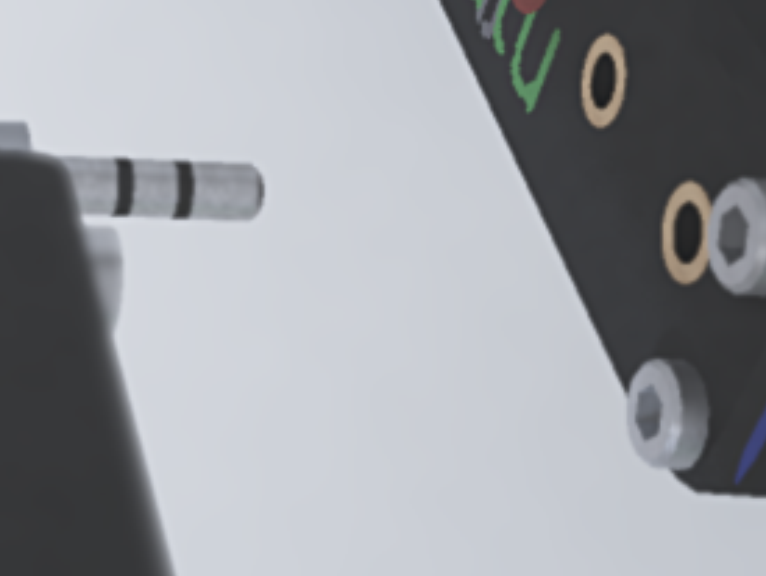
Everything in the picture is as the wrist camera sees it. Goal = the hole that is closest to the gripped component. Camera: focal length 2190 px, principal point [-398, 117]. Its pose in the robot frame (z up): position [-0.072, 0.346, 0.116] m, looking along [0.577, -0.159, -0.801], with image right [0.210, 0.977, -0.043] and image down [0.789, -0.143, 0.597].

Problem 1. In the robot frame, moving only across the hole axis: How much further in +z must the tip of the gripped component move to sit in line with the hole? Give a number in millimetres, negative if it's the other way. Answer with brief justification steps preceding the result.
Move down in the image ≈ 0.6 mm, along [0.76, -0.21, 0.61]
Move away from the camera ≈ -0.1 mm, along [0.59, -0.16, -0.79]
z: 0.6 × 0.61 + -0.1 × -0.79 = 0.4 mm
Answer: 0.4

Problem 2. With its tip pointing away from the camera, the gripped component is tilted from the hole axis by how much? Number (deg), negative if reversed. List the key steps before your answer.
If it were straight, the gripped component would be seen about 73° from end-on
It's seen about 75° from end-on
Its tail end leans 75 - 73 = 2° away from the camera, so its tip points towards the camera
Answer: -2

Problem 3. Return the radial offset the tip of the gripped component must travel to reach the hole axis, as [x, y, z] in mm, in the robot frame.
[0.4, -0.1, 0.4]

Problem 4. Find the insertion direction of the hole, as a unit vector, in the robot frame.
[0.26, 0.96, 0.00]

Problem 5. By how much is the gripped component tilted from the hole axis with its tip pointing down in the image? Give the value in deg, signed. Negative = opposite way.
-2

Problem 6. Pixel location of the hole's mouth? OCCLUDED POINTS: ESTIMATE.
[688, 232]

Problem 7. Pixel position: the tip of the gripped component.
[258, 192]

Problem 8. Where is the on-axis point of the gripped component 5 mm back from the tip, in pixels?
[173, 189]

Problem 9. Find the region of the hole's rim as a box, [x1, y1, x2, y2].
[672, 200, 704, 264]

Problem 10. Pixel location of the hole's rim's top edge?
[690, 200]

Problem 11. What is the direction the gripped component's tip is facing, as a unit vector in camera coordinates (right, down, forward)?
[1.00, 0.04, -0.02]

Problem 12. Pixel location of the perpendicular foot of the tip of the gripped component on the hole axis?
[258, 202]

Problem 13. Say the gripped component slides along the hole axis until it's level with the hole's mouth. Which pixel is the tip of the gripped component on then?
[688, 223]

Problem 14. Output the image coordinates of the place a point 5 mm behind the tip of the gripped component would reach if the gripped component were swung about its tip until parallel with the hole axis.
[174, 187]

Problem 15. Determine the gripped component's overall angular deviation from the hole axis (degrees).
2°
